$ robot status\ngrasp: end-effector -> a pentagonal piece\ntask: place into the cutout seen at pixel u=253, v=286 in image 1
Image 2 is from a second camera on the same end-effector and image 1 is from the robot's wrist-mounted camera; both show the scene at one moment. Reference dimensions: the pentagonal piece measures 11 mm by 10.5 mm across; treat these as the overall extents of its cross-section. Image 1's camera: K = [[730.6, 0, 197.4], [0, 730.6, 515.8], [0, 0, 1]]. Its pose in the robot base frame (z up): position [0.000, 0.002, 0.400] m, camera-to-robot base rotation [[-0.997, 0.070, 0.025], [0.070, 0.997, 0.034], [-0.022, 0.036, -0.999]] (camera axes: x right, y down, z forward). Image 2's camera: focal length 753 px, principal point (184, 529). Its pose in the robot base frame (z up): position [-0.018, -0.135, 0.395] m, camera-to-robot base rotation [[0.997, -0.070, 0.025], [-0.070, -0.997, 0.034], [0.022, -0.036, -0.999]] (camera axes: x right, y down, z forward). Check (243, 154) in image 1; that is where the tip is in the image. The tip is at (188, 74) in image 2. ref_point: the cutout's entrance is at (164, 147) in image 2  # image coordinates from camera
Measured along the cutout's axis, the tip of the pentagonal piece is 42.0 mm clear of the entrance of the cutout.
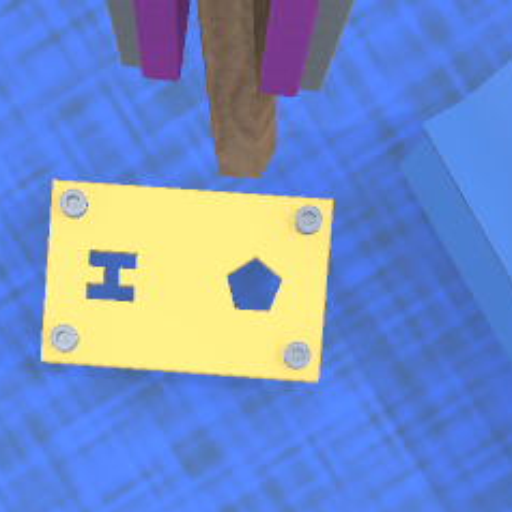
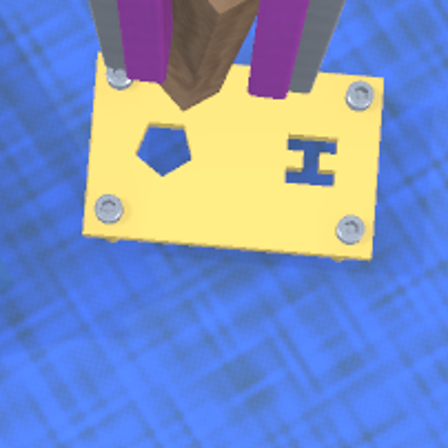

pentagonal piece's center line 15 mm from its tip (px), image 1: (238, 82)
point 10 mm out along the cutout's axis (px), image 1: (256, 273)
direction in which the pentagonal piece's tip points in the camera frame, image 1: [0.11, 0.25, 0.96]
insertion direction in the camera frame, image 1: [0.02, -0.04, 1.00]
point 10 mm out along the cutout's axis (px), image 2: (164, 121)
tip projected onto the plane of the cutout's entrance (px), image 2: (183, 195)
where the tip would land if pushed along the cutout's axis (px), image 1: (235, 238)

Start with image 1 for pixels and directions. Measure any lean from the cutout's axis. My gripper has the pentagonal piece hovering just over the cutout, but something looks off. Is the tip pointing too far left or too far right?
Too far right.

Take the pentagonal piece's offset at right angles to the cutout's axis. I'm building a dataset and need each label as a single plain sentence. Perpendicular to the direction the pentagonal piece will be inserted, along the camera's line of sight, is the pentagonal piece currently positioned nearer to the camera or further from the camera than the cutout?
It is positioned further from the camera.

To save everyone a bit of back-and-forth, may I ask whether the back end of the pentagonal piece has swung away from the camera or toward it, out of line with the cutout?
Away

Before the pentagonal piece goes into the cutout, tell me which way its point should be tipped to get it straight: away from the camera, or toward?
Away

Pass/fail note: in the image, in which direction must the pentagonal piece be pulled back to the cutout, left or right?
Right

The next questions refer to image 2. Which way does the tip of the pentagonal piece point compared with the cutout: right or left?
Left

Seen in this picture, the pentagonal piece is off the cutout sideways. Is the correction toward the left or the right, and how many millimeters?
Toward the left, 4 mm
